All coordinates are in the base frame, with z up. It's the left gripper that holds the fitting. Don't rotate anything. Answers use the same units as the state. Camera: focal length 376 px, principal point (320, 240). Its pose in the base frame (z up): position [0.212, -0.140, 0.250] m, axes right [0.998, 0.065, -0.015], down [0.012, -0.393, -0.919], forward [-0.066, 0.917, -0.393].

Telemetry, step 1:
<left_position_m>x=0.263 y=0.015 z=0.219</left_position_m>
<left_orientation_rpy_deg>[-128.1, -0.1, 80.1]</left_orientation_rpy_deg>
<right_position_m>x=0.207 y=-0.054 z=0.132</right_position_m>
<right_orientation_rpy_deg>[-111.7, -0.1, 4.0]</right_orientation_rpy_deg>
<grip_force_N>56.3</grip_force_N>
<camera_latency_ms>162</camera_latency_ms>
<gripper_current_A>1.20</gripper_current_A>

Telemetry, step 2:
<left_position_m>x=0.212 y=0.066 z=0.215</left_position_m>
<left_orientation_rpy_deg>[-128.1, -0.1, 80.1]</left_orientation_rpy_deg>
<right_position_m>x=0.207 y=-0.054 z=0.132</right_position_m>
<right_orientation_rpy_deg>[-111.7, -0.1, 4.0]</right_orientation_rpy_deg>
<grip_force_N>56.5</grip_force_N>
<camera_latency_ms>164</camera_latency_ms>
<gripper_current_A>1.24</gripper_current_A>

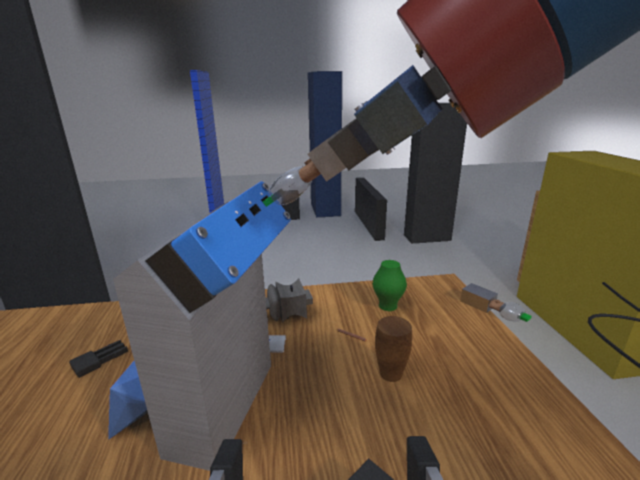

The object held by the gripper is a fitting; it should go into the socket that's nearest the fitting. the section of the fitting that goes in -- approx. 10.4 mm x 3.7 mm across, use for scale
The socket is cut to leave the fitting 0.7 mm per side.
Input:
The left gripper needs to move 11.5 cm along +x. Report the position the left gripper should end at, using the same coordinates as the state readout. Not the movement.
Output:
x=0.327 y=0.066 z=0.215
